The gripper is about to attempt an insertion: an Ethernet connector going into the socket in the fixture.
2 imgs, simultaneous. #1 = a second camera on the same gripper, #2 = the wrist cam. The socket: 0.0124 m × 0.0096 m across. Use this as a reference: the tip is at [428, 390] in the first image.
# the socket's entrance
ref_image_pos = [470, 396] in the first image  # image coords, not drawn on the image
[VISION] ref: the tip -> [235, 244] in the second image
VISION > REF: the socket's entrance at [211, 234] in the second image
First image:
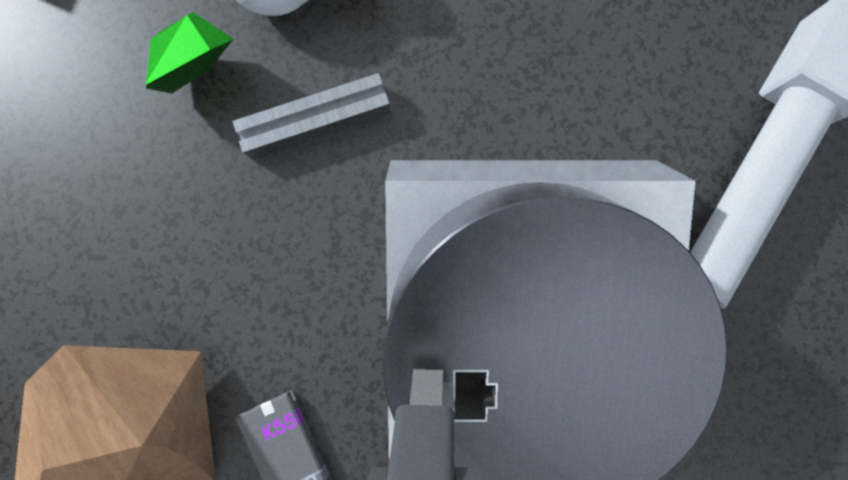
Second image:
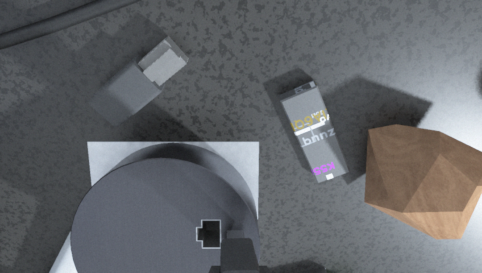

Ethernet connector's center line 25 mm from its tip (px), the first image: [423, 471]
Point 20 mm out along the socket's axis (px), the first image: [478, 442]
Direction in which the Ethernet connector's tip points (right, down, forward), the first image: [0.05, -0.38, 0.92]
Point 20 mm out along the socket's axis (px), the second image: [206, 262]
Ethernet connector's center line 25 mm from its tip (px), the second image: [238, 271]
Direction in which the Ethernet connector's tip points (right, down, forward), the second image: [-0.05, -0.05, 1.00]
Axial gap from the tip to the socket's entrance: 2.9 mm
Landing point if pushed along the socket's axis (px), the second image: [235, 240]
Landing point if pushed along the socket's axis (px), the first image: [427, 384]

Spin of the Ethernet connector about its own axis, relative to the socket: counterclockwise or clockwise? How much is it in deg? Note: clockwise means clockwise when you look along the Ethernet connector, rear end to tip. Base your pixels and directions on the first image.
0 degrees

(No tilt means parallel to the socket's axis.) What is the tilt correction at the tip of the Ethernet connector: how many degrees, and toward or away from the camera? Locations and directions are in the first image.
9° away from the camera

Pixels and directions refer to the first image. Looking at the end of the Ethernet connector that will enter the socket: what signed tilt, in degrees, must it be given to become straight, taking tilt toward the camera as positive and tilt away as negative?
-9°

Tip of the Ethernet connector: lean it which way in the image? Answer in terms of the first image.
Left

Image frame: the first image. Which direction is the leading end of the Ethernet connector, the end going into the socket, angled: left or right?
right

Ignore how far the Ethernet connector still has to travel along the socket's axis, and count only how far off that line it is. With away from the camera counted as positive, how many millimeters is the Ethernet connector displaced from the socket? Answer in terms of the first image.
-3.9 mm
